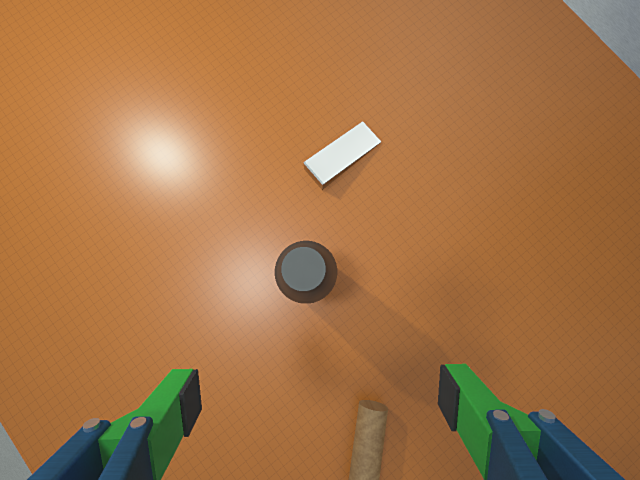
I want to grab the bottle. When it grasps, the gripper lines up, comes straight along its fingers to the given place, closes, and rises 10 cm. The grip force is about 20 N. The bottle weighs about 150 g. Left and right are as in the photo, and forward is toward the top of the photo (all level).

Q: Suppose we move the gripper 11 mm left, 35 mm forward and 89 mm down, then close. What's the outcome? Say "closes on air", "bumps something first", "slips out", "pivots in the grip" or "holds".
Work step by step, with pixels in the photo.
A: Open fingertips: [231, 299] and [376, 296]
Their height above the table: 114 mm
Way in: clear.
The fingers overlap it by 11 mm from their tips.
They meet a corner or a slope.
That's too steep for friction to hold.
Answer: slips out

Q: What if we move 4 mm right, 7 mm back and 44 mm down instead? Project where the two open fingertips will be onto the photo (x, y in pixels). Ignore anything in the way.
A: [235, 376] and [418, 373]

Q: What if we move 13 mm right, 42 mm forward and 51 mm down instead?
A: [255, 289] and [426, 286]

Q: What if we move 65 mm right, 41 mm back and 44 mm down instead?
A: [344, 442] and [531, 438]
